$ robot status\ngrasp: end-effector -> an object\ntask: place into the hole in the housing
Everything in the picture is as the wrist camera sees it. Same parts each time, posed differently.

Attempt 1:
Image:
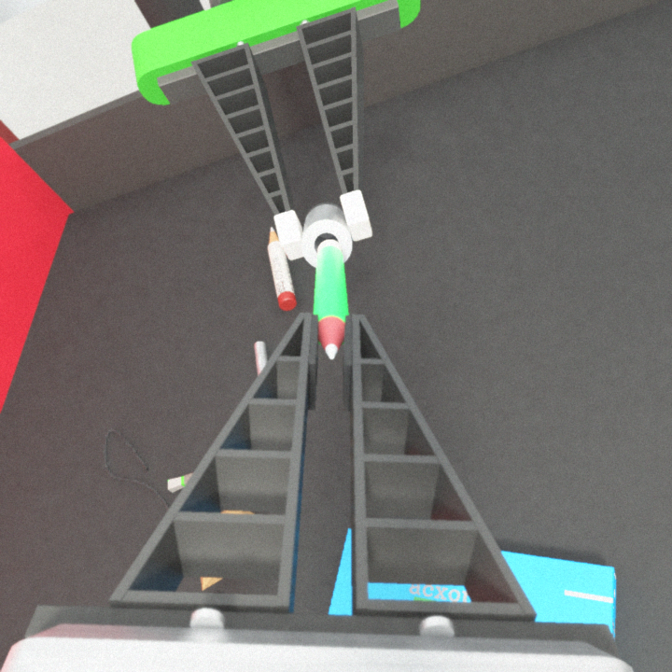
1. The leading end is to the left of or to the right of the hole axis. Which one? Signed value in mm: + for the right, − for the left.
1.4
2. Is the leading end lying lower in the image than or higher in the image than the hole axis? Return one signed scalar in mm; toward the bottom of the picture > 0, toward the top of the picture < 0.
0.1
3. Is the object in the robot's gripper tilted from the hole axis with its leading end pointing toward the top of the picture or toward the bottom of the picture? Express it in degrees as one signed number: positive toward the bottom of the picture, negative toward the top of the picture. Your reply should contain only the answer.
-0.3
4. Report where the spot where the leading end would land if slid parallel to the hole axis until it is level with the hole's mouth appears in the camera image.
(329, 245)
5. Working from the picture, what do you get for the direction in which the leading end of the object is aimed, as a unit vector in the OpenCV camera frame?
[0.00, -0.36, 0.93]

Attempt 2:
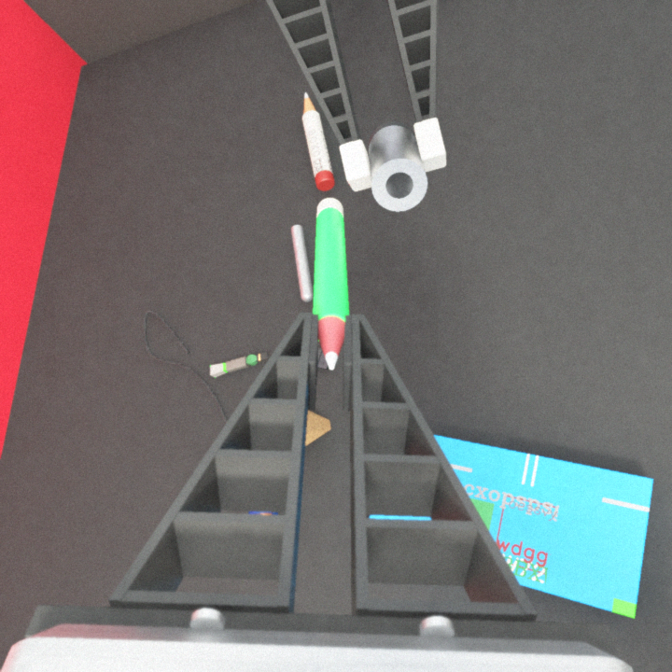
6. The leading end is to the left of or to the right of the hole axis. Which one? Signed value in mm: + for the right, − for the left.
-28.5
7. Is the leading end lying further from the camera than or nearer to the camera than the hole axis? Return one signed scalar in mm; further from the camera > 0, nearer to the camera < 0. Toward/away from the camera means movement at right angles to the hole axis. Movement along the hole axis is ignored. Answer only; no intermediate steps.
7.3
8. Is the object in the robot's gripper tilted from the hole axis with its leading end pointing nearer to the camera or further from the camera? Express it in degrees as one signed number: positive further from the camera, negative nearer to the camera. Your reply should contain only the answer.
3.8
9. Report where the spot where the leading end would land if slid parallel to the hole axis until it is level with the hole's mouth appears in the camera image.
(330, 207)
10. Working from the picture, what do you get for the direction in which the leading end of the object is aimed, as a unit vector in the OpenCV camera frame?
[0.00, -0.52, 0.85]

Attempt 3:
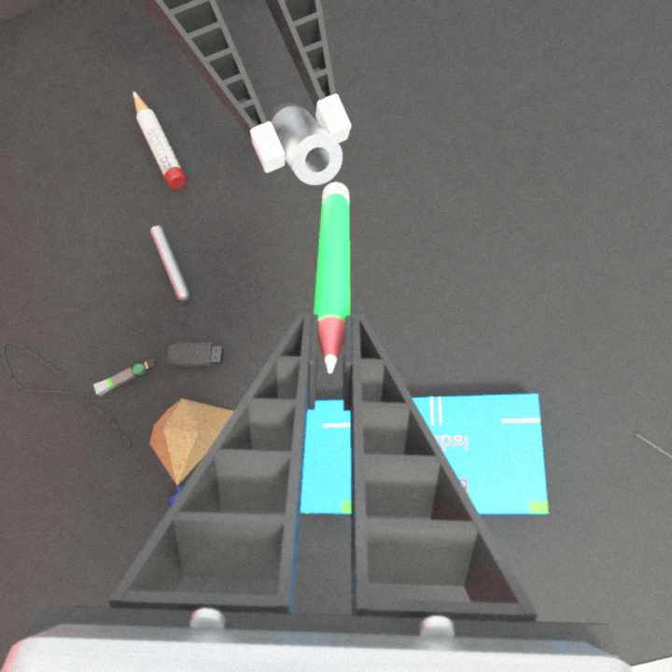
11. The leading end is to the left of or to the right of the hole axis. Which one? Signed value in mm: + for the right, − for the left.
0.2
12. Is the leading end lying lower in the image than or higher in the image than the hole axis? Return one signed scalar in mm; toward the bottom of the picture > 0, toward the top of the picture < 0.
5.5
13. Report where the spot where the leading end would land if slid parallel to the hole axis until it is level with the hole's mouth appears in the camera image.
(318, 172)
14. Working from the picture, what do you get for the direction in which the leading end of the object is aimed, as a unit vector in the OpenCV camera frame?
[0.02, -0.58, 0.82]
